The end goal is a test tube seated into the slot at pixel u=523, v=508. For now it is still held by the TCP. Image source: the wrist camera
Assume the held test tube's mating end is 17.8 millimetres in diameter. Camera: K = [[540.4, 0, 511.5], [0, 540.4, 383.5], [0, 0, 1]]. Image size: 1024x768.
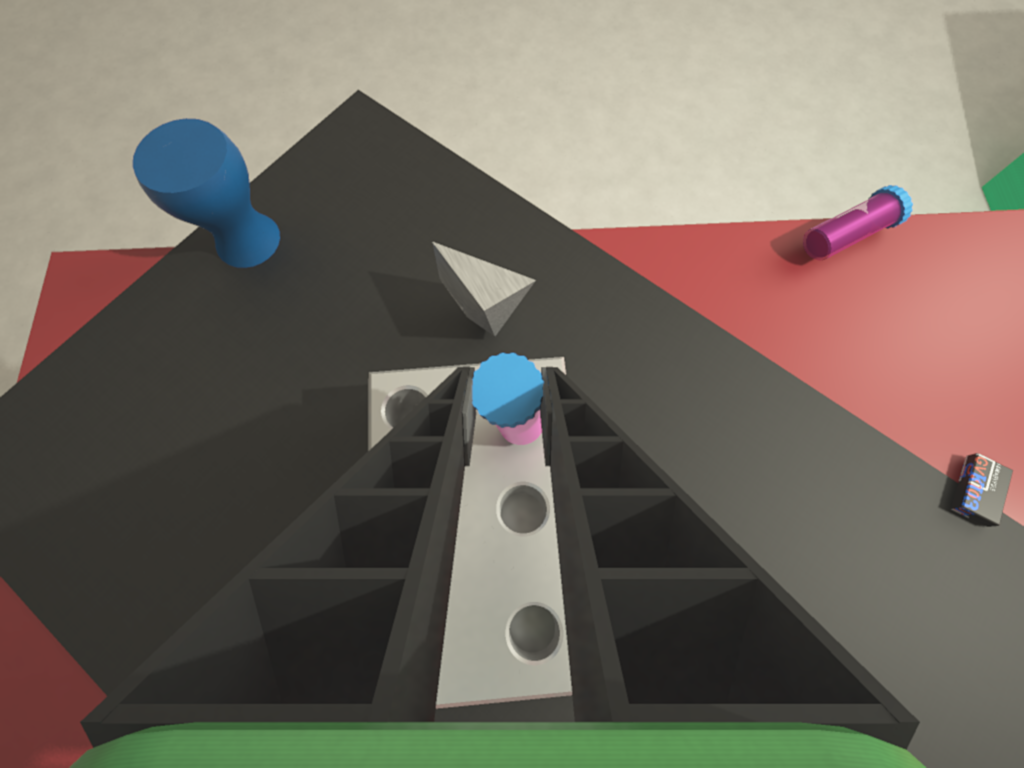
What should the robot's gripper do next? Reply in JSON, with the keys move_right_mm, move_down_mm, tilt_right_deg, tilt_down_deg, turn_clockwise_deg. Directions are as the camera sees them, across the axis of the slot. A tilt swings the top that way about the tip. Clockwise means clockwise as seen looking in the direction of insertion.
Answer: {"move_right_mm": 0.6, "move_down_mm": 32.2, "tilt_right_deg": 6, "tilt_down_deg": -4, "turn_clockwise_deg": 0}

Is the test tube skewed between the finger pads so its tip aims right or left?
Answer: Right

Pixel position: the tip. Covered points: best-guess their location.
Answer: [521, 422]

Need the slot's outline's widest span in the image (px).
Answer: 49 px

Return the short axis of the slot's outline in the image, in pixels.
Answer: 47 px

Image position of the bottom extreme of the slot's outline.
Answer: [523, 533]

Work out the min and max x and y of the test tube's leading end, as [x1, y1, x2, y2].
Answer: [501, 403, 541, 443]

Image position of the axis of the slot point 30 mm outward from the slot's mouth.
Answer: [524, 498]

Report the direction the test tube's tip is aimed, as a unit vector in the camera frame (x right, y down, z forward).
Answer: [0.10, 0.26, 0.96]

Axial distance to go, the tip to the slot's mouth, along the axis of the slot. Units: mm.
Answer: Unclear from nearly end-on: about 0 to 13 mm. A side view would settle it.

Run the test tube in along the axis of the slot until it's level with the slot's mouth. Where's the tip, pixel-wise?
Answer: [521, 427]
